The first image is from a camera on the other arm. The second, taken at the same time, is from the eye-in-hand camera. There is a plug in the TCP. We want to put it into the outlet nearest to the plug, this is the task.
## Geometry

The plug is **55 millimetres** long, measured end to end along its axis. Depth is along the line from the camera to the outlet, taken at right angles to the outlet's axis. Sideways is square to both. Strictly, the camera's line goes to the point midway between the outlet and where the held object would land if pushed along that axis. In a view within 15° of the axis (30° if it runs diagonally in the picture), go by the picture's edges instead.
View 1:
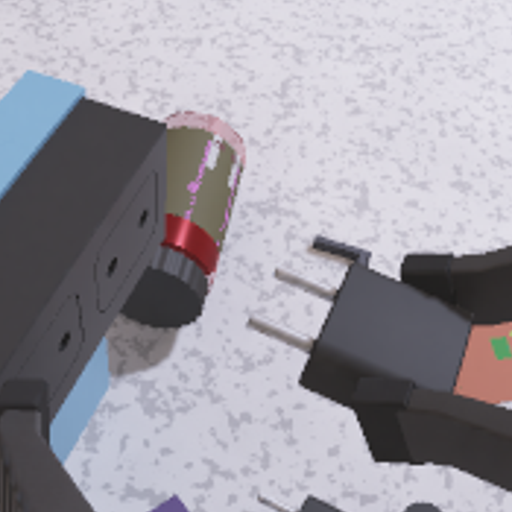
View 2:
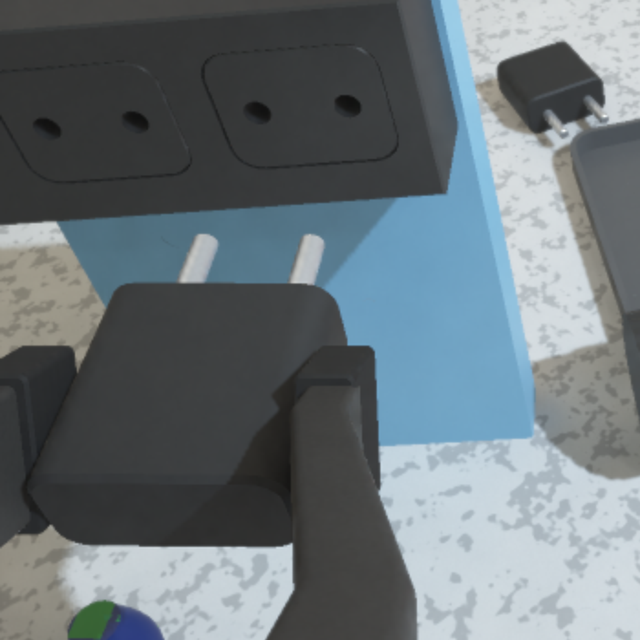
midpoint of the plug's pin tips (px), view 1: (263, 294)
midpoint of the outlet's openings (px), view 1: (127, 242)
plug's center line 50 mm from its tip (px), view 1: (434, 369)
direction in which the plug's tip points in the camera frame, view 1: [-0.89, -0.40, 0.22]
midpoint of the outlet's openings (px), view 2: (302, 109)
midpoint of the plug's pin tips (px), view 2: (259, 240)
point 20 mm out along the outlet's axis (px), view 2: (280, 169)
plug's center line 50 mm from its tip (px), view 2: (177, 485)
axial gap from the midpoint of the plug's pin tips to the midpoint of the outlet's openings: 39.8 mm
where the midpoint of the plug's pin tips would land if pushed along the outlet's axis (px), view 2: (306, 111)
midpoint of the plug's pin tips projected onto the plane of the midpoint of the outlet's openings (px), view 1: (129, 242)

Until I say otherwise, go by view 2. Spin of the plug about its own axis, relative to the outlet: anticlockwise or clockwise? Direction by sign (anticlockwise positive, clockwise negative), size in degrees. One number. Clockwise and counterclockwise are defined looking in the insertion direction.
-5.2

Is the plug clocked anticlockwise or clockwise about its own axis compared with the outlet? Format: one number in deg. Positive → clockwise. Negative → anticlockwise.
5.2

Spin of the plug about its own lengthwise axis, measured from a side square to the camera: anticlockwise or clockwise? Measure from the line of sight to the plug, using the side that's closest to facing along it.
anticlockwise

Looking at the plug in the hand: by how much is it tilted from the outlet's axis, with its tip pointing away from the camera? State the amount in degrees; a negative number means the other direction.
-2.9

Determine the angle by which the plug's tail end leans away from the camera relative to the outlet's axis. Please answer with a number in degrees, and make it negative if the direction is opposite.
2.9
